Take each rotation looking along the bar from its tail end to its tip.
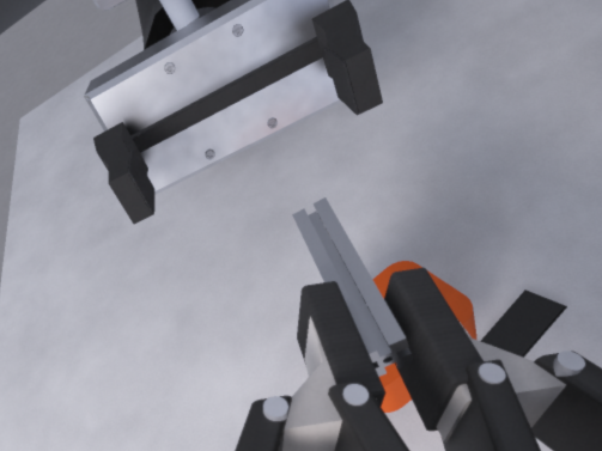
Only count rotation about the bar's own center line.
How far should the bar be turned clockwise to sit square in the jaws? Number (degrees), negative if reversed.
24
